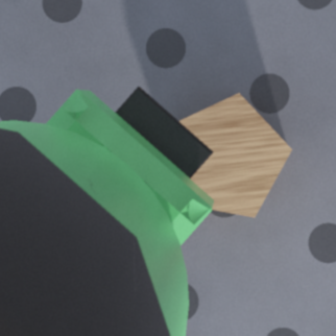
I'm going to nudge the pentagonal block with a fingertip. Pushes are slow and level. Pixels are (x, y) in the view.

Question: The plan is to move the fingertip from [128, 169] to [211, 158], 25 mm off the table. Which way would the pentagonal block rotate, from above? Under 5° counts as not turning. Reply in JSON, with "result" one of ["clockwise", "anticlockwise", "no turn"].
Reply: {"result": "no turn"}

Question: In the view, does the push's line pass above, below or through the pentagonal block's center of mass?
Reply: Through it

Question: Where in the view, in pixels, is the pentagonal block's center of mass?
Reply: [227, 155]

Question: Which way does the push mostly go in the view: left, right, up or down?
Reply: right
